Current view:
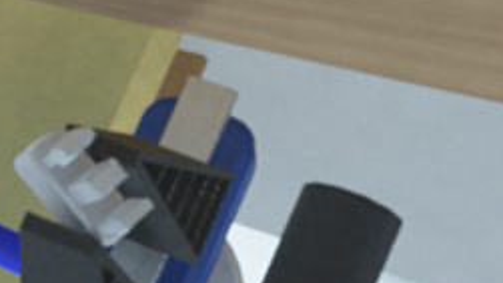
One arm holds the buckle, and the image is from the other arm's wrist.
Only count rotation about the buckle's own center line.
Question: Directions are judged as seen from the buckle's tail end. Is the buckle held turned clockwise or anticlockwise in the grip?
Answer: anticlockwise
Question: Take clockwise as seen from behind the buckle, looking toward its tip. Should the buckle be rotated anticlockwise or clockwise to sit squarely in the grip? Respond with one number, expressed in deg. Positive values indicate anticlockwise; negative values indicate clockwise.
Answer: -25
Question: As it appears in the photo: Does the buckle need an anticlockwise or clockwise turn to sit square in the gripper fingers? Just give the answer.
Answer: anticlockwise
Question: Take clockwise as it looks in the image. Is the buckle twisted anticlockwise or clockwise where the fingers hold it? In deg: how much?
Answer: clockwise, 25°
